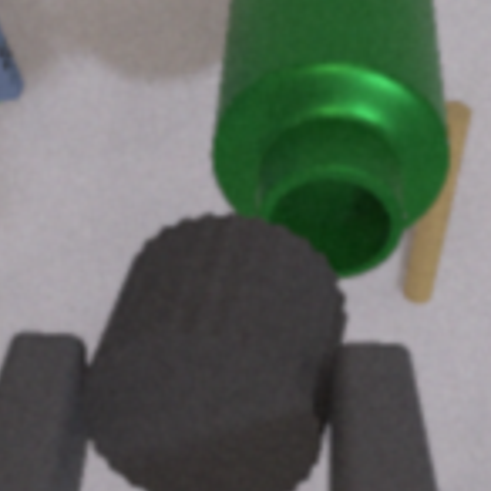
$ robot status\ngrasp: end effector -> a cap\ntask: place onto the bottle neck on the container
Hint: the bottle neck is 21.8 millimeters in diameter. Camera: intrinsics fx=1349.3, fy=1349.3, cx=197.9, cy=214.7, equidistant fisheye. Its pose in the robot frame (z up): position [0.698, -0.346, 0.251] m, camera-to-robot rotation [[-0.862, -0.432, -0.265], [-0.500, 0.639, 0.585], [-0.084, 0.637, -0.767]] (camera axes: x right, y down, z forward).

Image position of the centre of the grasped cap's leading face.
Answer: (235, 305)
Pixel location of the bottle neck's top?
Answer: (329, 227)
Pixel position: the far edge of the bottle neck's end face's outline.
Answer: (325, 280)
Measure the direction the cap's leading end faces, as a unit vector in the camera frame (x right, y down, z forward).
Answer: [0.21, -0.57, 0.80]
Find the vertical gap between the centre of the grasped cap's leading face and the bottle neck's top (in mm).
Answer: 27 mm
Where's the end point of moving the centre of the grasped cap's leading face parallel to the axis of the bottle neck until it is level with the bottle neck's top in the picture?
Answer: (247, 175)
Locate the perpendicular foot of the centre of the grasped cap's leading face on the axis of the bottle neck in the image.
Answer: (327, 358)
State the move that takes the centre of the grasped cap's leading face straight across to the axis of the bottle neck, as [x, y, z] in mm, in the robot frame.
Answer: [-14.9, 1.5, 0.0]
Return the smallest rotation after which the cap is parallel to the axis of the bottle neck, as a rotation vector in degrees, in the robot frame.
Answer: [0, -8, 0]
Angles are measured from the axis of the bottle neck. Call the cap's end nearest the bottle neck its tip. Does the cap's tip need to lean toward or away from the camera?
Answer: It needs to lean toward the camera.
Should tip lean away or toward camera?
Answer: toward
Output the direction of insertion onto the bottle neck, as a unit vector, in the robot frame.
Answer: [0.00, 0.00, -1.00]
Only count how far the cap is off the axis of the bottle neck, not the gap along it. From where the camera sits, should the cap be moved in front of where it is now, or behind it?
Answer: behind
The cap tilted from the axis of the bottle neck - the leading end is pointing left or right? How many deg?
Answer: right, 7 degrees
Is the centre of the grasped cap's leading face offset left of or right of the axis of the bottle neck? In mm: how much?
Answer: left, 12 mm
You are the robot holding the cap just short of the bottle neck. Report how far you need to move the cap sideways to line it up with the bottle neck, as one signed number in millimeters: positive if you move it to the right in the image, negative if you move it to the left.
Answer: +12 mm
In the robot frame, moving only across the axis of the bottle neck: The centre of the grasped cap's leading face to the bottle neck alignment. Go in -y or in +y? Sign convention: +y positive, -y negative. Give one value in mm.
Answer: 1
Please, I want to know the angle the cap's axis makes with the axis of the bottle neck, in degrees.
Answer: 8 degrees
